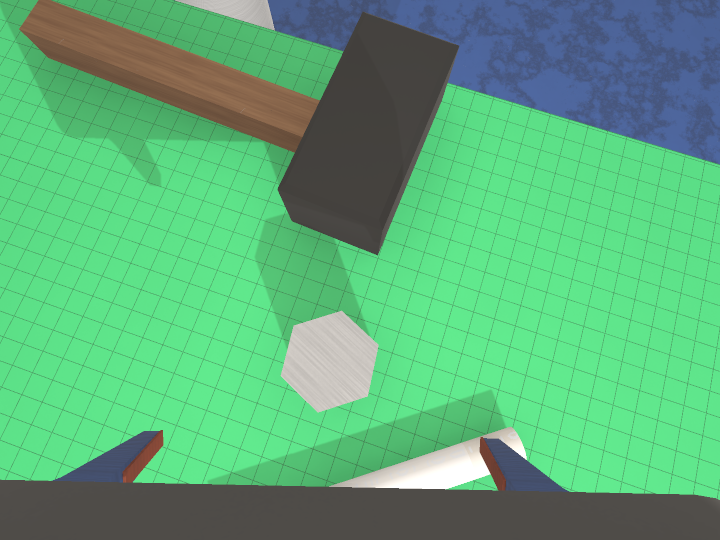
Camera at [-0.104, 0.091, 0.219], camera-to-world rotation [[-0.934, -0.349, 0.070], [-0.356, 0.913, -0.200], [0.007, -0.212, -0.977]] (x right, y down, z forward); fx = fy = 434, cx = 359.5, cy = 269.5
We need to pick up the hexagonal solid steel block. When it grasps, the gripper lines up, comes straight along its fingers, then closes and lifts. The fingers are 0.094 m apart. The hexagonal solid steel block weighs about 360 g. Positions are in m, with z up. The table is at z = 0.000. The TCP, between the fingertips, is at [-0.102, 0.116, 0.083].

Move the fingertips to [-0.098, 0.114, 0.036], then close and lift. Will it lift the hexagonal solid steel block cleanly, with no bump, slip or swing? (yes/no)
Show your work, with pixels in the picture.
Open fingertips: [205, 409] and [438, 414]
Their height above the table: 0.036 m
Way in: clear.
The fingers overlap it by 0.004 m from their tips.
They meet a corner or a slope.
That's too steep for friction to hold.
Answer: no

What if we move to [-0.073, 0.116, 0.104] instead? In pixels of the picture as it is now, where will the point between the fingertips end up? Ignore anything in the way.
[206, 411]

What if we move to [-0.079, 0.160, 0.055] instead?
[217, 530]

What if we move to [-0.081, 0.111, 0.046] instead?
[283, 393]

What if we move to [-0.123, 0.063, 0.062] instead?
[432, 308]

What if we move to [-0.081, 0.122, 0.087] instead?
[242, 438]

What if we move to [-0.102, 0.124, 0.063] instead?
[317, 455]

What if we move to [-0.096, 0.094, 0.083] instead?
[329, 363]

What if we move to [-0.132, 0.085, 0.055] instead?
[432, 374]
